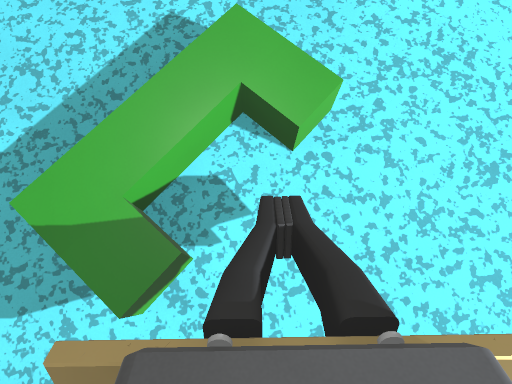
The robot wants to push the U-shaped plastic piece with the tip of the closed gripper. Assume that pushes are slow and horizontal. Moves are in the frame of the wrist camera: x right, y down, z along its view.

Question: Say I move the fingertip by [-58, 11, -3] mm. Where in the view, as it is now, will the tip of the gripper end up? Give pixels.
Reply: [120, 242]

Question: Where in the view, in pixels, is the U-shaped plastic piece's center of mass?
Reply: [183, 142]

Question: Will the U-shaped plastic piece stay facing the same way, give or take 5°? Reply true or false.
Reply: false
